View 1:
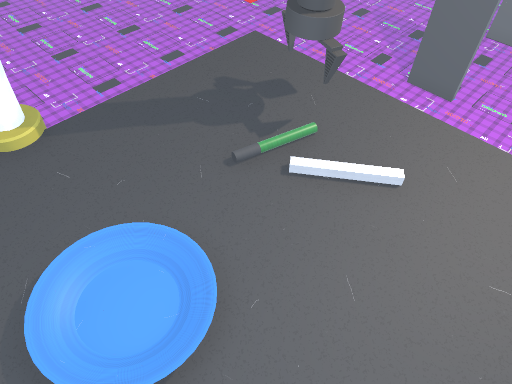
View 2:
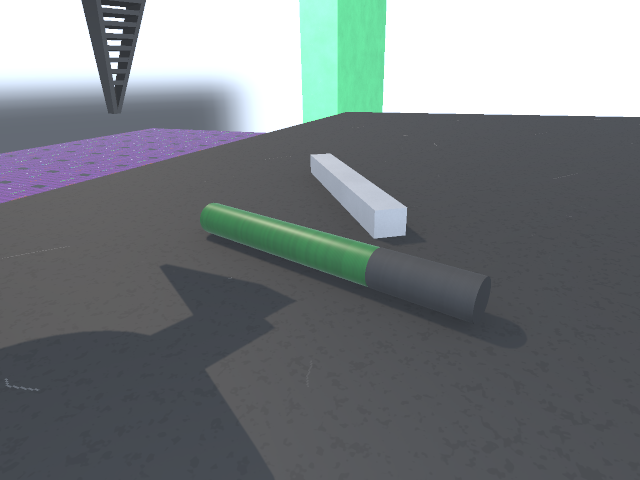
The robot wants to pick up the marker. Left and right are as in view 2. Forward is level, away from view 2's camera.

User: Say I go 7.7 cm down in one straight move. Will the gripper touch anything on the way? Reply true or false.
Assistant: true
